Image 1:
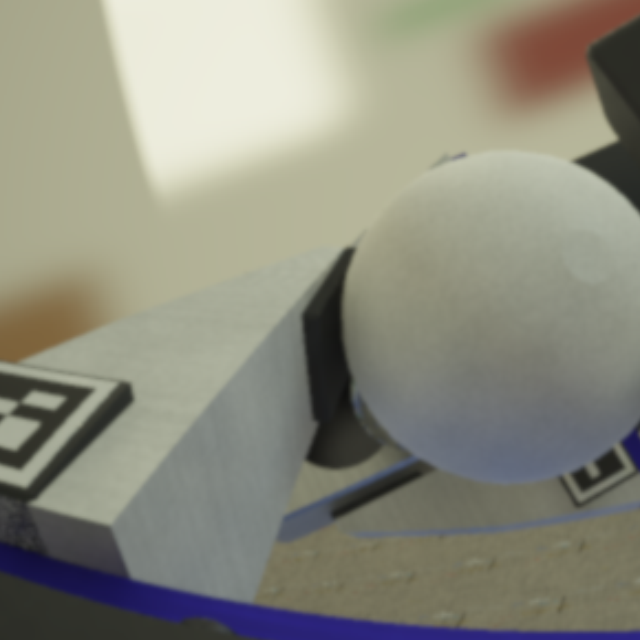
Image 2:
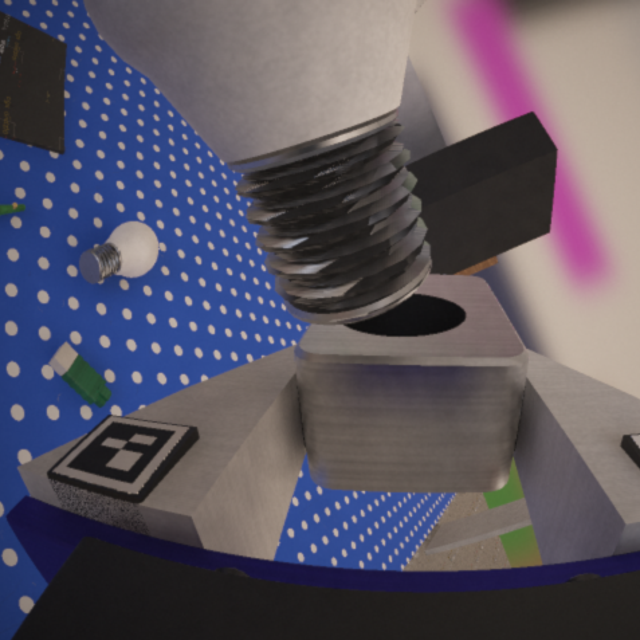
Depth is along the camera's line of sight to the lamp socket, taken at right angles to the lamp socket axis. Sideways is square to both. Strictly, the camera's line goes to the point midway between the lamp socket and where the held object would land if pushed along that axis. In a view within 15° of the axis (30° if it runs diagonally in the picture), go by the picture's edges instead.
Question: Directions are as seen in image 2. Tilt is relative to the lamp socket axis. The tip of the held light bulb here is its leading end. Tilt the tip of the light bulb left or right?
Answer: Left
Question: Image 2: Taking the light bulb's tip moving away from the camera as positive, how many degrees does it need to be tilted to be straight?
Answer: -16°
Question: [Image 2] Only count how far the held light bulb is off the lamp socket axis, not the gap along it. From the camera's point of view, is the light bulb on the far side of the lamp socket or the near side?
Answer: The near side
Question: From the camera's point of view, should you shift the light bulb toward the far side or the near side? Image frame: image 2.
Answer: The far side
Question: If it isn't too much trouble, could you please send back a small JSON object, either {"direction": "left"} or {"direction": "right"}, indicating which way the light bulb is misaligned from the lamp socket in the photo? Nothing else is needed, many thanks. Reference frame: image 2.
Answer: {"direction": "left"}
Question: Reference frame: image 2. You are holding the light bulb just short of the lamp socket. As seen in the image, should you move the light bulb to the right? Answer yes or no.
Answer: Yes
